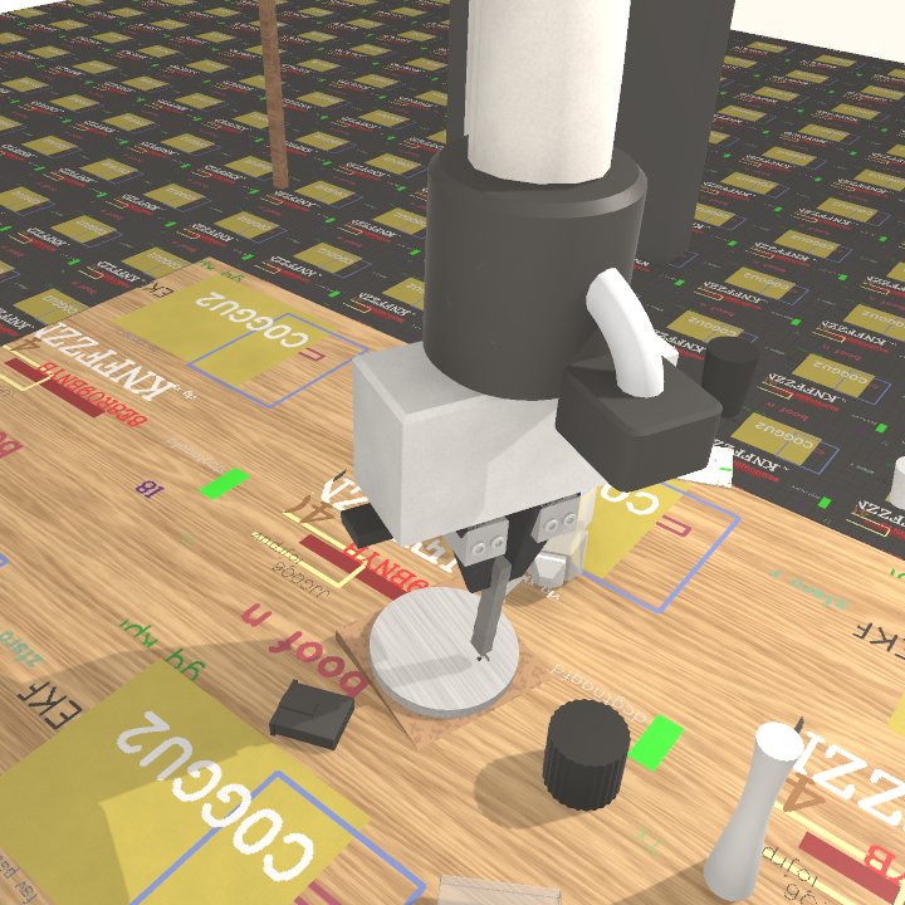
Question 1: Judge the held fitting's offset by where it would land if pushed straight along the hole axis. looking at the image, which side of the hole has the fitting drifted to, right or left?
left
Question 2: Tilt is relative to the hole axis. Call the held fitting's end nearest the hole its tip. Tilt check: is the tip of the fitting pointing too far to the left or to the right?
left
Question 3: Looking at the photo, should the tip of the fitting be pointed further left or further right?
It should be pointed further right.
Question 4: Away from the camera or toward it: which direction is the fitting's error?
Toward the camera.
